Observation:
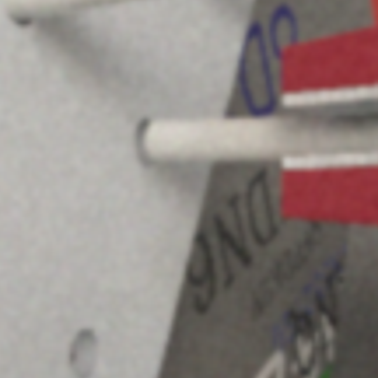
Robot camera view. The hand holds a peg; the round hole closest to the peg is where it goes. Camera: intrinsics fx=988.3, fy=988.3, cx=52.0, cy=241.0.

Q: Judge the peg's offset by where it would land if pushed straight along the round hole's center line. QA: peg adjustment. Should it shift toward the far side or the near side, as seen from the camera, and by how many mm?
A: Far side, 2.4 mm
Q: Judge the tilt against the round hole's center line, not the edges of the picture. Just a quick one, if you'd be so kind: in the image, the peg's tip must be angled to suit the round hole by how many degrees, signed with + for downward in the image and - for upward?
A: +3°
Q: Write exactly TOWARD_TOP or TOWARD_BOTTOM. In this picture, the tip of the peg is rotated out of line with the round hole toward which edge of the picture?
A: TOWARD_TOP
